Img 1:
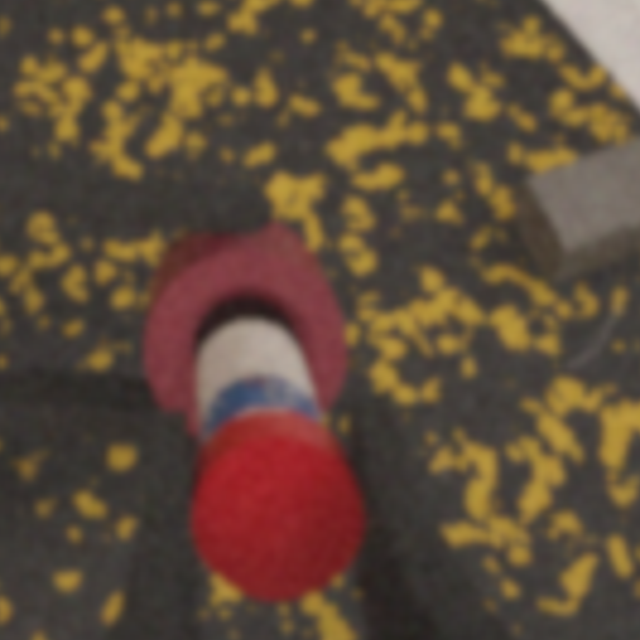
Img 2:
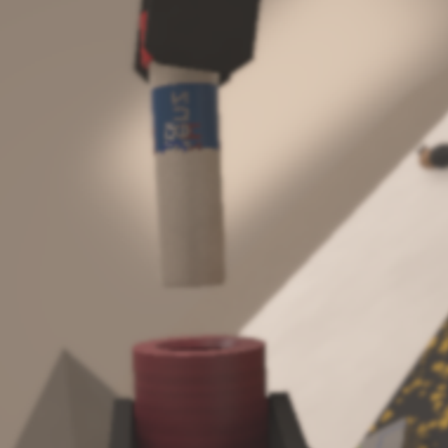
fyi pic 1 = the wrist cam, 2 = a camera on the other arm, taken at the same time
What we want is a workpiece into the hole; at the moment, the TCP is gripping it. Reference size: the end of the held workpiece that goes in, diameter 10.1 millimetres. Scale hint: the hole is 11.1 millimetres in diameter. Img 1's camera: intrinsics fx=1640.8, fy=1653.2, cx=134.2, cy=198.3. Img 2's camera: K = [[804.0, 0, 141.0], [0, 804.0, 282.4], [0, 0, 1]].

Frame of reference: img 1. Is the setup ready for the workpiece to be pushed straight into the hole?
Yes. It's lined up and straight, so guide it straight in.
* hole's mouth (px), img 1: (246, 351)
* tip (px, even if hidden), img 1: (249, 371)
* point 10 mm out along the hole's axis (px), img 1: (250, 377)
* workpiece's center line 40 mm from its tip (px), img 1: (277, 517)
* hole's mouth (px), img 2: (198, 344)
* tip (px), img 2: (193, 285)
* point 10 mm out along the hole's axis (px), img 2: (195, 279)
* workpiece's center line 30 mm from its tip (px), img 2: (184, 85)
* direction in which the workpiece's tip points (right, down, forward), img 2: [0.05, 1.00, 0.06]
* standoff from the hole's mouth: 9 mm
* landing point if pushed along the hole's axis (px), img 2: (196, 344)
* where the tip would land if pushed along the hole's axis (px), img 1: (245, 347)
